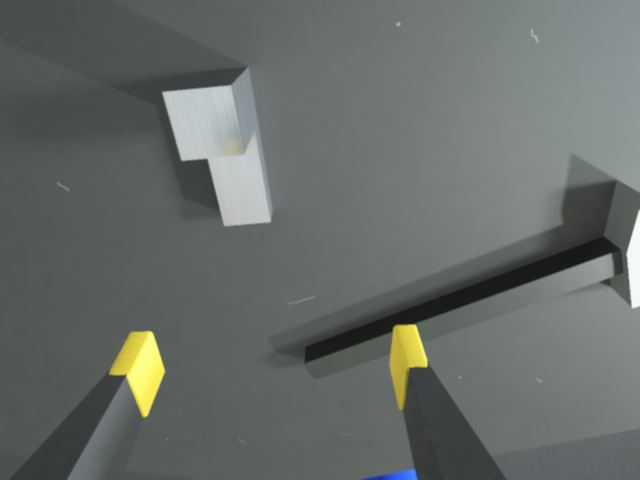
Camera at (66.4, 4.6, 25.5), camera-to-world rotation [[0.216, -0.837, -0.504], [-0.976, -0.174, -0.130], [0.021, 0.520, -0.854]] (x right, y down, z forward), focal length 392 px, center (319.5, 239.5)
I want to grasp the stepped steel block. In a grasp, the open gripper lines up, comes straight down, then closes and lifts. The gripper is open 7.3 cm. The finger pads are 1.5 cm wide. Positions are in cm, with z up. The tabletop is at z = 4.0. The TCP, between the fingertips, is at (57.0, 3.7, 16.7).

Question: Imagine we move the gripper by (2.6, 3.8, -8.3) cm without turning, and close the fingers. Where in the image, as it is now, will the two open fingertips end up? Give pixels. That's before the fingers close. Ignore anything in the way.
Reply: (133, 157) and (295, 154)

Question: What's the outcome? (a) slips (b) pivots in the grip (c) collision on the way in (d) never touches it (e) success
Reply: e

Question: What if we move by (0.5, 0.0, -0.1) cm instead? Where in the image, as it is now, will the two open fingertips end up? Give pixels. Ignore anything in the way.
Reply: (160, 336) and (395, 330)
